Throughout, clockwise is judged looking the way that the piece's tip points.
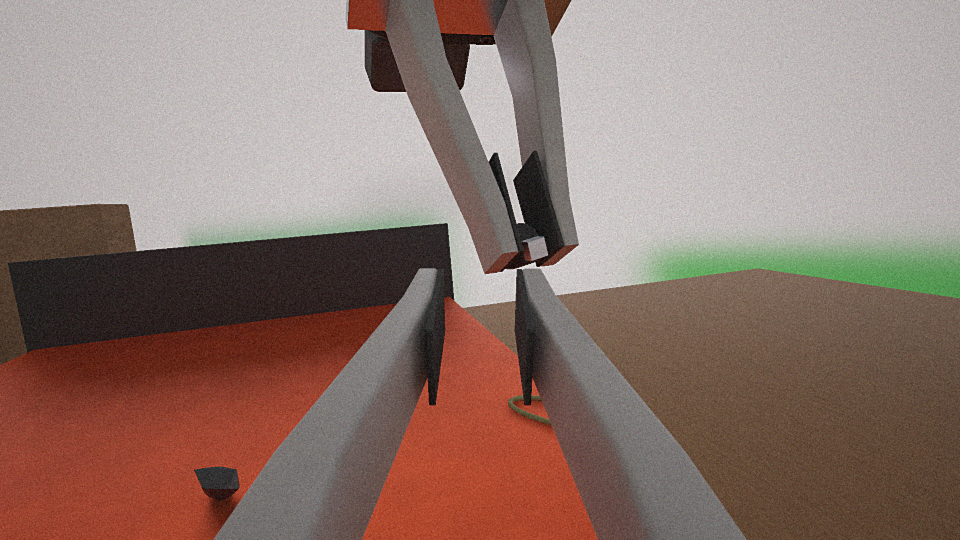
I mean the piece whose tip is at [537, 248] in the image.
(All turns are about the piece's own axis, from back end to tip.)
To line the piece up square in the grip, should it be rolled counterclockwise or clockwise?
counterclockwise
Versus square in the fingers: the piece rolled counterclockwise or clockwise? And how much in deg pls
clockwise, 10°
